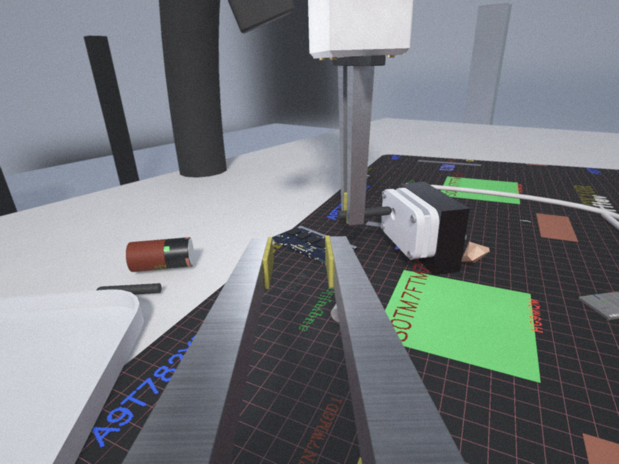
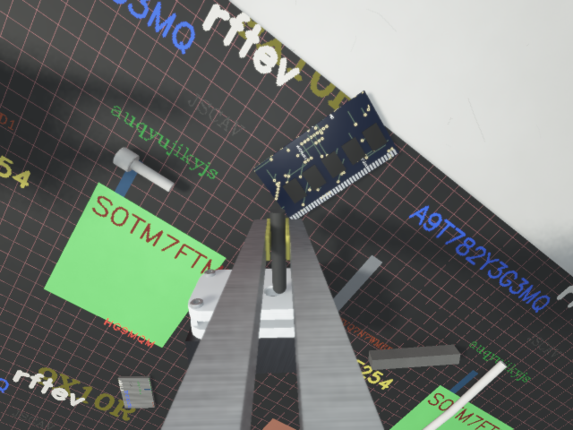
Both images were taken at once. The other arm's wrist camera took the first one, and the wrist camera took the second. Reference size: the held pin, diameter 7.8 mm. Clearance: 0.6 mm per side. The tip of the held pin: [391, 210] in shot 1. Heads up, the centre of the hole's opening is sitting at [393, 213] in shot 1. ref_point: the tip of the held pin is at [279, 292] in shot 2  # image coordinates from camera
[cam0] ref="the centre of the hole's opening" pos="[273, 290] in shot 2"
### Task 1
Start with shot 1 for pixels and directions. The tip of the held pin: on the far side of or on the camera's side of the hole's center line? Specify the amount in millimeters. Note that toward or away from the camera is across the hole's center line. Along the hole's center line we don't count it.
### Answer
3 mm to the far side

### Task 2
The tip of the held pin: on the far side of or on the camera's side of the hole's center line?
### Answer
Far side

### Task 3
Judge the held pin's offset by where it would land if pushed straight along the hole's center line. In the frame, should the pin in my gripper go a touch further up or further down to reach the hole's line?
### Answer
down
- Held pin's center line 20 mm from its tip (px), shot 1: [369, 212]
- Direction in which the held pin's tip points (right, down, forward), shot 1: [0.98, -0.11, 0.16]
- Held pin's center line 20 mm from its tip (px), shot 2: [278, 260]
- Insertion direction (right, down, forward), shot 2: [0.02, 0.94, 0.33]
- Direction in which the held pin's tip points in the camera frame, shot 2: [0.02, 0.94, 0.33]
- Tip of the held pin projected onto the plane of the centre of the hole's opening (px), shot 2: [279, 292]
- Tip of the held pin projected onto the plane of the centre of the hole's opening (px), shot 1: [391, 210]
